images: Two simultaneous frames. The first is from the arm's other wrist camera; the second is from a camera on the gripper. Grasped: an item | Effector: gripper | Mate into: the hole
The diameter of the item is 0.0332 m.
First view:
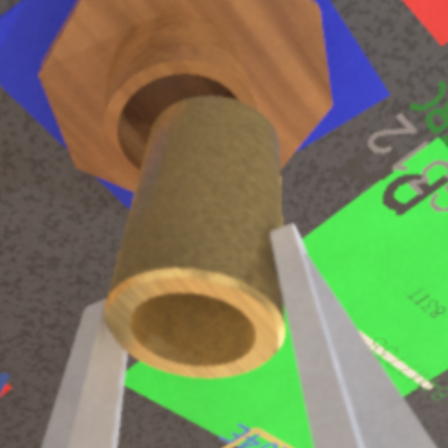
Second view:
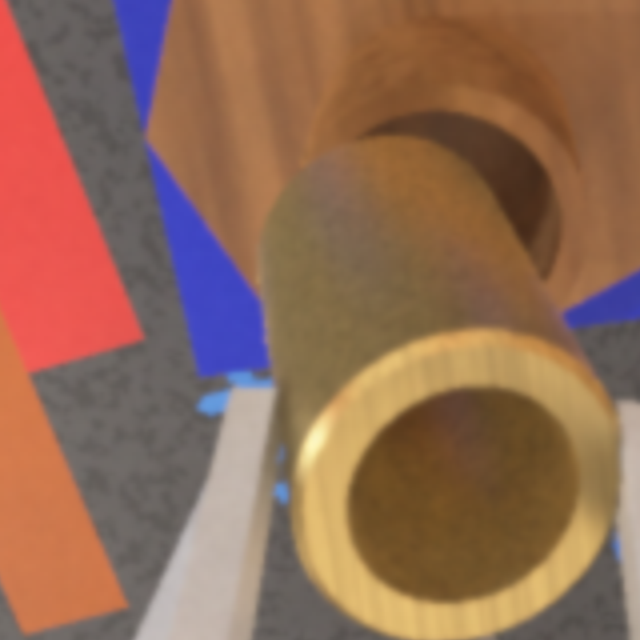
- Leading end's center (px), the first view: (214, 148)
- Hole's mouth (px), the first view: (182, 130)
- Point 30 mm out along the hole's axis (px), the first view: (191, 208)
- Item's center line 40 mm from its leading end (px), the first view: (197, 292)
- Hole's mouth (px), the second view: (439, 226)
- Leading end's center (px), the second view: (382, 254)
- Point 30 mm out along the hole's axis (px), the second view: (434, 350)
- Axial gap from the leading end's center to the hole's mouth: 11 mm
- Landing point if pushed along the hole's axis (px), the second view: (387, 214)
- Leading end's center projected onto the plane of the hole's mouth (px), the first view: (209, 123)
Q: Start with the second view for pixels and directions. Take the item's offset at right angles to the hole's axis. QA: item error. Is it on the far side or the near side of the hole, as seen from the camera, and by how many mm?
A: Near side, 1 mm
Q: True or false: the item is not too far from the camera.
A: True
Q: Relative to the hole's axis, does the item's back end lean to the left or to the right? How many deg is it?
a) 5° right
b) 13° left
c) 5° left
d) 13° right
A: d
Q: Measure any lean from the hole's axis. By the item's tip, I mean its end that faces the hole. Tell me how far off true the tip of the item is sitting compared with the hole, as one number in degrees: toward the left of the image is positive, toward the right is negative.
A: 13°
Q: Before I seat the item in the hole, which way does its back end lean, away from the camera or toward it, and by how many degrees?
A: Toward the camera, by 2 degrees.
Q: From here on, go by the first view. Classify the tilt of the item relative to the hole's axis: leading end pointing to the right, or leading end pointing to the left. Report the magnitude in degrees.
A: Right, 12°
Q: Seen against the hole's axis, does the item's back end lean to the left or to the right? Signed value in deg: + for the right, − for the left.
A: -12
